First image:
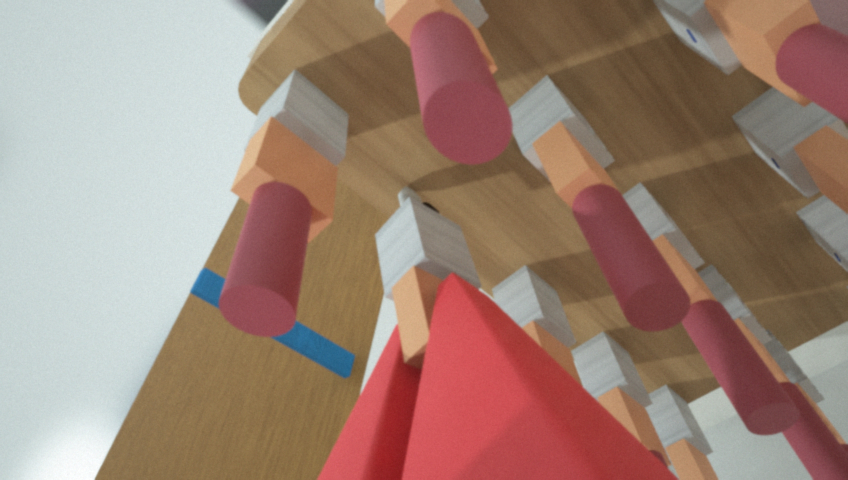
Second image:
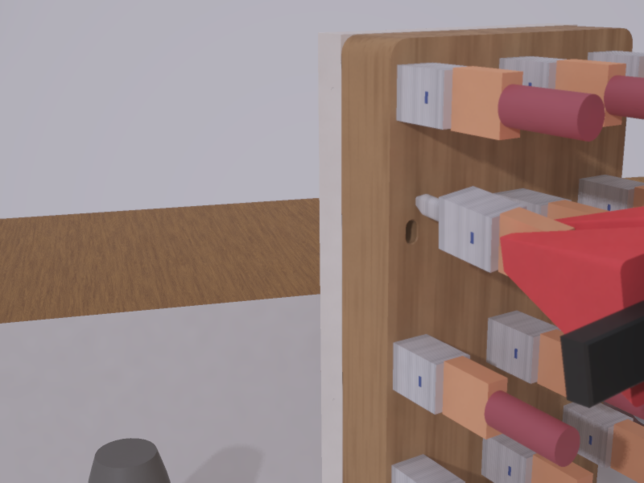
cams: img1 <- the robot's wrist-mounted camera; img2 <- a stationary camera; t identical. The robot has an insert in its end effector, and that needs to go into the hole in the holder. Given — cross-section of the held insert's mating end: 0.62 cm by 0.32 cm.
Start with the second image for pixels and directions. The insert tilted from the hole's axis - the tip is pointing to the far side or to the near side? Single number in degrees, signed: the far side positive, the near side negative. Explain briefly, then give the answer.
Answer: If it were straight, the insert would be seen about 40° from end-on
It's seen about 44° from end-on
Its rear end leans 44 - 40 = 4° to the far side, so its tip points to the near side
Answer: -4
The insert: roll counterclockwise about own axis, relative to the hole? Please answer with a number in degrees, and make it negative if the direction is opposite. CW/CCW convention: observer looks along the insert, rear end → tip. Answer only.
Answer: +6
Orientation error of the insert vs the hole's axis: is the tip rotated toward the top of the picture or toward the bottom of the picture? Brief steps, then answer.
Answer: Tip at (417, 201)
30 mm back along its center line: (493, 233)
If it were straight, that would be at (491, 223)
The difference has a component of 8.1 px toward the bottom of the picture
At about 3.95 px/mm, that's 8.1 / 3.95 = 2.1 mm
Its rear end leans asin(2.1 / 30) = 4° that way, so its tip points toward the top of the picture
Answer: up
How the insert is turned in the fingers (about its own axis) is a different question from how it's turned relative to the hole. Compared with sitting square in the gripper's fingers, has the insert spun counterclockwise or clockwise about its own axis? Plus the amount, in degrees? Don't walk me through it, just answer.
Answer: 0°
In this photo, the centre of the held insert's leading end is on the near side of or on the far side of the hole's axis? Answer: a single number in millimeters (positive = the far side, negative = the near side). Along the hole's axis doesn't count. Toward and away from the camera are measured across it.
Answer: -2.2
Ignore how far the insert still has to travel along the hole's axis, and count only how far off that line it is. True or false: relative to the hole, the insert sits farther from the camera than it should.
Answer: False
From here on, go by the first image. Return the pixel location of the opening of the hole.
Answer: (429, 212)
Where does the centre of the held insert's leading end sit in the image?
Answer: (407, 190)
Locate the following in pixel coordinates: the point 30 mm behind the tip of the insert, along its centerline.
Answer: (429, 273)
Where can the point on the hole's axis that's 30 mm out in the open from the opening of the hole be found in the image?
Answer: (440, 294)
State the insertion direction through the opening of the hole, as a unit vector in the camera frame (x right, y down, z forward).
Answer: [-0.06, -0.60, 0.80]
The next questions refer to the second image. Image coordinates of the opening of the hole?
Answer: (411, 232)
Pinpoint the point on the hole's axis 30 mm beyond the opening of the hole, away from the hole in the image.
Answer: (484, 257)
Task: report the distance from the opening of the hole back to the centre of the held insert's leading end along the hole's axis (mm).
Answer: 0.7 mm
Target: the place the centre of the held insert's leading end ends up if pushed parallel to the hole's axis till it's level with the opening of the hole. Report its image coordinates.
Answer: (416, 200)
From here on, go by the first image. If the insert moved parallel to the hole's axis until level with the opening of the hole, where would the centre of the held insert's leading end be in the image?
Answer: (407, 188)
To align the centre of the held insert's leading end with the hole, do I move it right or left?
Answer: right
